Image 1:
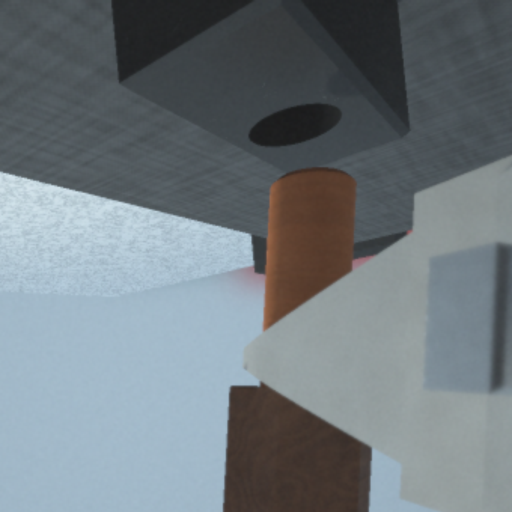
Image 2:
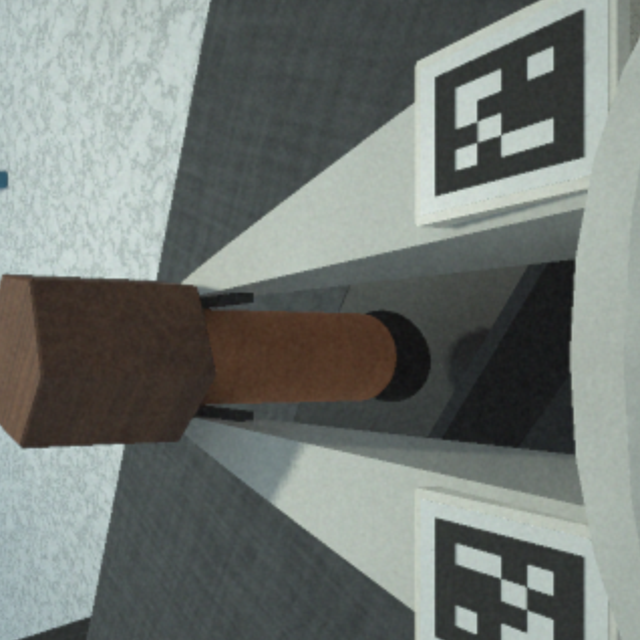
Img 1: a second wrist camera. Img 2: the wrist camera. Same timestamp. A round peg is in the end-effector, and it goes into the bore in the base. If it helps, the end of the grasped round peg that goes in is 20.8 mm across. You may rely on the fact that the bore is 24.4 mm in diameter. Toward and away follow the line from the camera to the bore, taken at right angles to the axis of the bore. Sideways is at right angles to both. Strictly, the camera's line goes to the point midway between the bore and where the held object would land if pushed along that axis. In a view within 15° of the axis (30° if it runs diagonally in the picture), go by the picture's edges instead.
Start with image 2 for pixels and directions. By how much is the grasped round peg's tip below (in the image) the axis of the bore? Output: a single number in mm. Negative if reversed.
-1.0
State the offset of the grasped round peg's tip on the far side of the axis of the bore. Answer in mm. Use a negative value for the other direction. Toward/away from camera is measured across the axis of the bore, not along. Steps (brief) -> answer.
Image 2: tip at (360, 356), bore at (383, 356)
Image 1: tip at (312, 181), bore at (293, 127)
Let g be the gap along the axis, d the offset away from image 2's camera, and s the offset downward in image 2
s ≈ -1.0 mm
In image 2 it looks 4.4 mm out along the axis: 0.63 g + 0.78 d = 4.4
In image 1 it looks 13.6 mm out along the axis: 0.92 g + 0.35 d + 0.17 s = 13.6
Solving: g = 18.5 mm, d = -9.3 mm
So: -9.3
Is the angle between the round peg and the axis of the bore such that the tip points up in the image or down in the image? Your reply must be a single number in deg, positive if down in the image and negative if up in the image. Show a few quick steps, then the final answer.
Tip at (360, 356)
50 mm back along its center line: (178, 356)
If it were straight, that would be at (184, 392)
The difference has a component of 35.8 px up in the image
At about 4.71 px/mm, that's 35.8 / 4.71 = 7.6 mm
Its rear end leans asin(7.6 / 50) = 9° that way, so its tip points down in the image
So: 9
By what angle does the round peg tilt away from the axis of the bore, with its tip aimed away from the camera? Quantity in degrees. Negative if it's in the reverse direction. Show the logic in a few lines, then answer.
If it were straight, the round peg would be seen about 41° from end-on
It's seen about 42° from end-on
Its rear end leans 42 - 41 = 1° away from the camera, so its tip points towards the camera
So: -1
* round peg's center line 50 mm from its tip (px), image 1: (302, 376)
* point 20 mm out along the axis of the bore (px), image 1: (300, 199)
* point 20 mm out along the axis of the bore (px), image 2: (325, 368)
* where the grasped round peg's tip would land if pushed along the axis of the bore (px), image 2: (416, 345)
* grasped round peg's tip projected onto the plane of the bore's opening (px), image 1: (305, 109)
